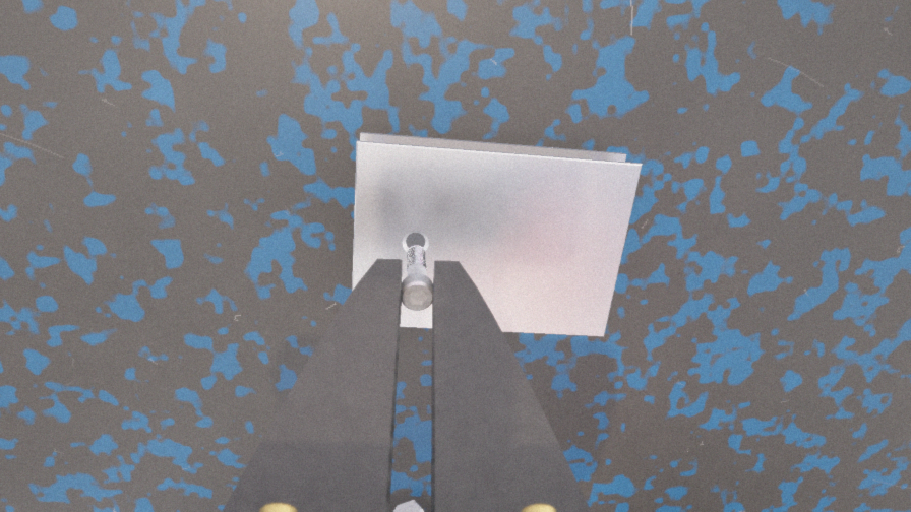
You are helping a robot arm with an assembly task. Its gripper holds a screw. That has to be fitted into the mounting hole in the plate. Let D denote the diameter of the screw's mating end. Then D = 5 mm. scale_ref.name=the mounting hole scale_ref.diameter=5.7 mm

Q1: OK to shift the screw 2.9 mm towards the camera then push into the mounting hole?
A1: Not yet. That move goes the wrong way. Swing the screw's back end 4° towards the camera, pivoting on its leading end. Move the screw 2.9 mm away from the camera. Then push it straight in.

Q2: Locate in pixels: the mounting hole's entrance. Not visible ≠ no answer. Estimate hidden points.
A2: (415, 242)

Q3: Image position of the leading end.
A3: (416, 253)

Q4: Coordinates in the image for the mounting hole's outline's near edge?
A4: (415, 233)

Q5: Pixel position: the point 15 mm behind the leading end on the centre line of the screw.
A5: (416, 281)

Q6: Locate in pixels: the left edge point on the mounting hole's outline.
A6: (405, 243)

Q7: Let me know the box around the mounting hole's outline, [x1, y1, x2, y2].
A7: [405, 233, 425, 251]

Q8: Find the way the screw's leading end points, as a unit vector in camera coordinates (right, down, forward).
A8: [-0.07, -0.45, 0.89]

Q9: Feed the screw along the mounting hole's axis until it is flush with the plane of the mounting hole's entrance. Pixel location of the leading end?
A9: (415, 233)
